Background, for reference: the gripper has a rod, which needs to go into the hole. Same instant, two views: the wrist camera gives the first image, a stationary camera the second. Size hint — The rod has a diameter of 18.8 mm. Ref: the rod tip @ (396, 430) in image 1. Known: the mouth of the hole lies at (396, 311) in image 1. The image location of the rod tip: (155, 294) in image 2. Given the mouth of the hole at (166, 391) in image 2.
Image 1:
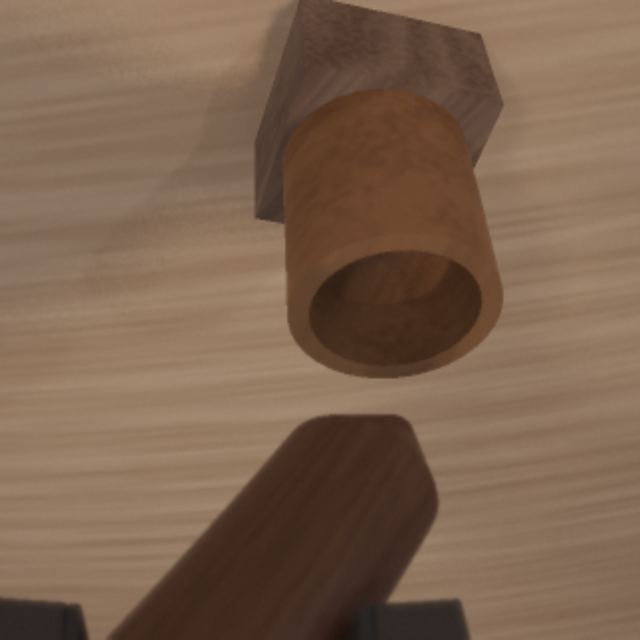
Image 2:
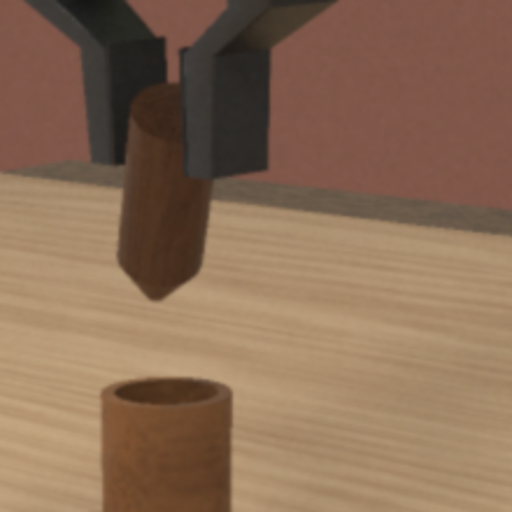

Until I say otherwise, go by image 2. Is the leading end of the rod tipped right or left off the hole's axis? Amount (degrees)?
5.2 degrees left
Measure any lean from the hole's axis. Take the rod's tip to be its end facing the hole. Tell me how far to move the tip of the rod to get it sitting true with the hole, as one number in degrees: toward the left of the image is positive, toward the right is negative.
-5.2°
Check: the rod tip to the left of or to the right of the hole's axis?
Left
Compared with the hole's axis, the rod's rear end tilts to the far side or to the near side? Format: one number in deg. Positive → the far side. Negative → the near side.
-32.6
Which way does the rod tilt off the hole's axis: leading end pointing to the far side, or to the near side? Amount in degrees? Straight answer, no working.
32.6 degrees to the far side
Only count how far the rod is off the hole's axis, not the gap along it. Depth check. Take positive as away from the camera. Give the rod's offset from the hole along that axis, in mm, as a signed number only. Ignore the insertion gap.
-5.1
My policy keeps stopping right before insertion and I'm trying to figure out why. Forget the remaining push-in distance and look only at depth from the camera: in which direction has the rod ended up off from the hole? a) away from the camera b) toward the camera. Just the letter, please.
b
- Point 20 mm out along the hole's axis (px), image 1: (411, 430)
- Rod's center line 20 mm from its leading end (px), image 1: (322, 533)
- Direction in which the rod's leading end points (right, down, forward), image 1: [0.49, -0.26, 0.83]
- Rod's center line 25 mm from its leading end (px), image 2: (165, 209)
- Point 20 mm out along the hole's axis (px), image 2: (165, 304)
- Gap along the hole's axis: 23.3 mm
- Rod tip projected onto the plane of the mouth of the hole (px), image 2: (156, 397)
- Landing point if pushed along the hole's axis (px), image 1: (379, 287)
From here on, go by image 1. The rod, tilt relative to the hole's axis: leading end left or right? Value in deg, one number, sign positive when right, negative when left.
25.3
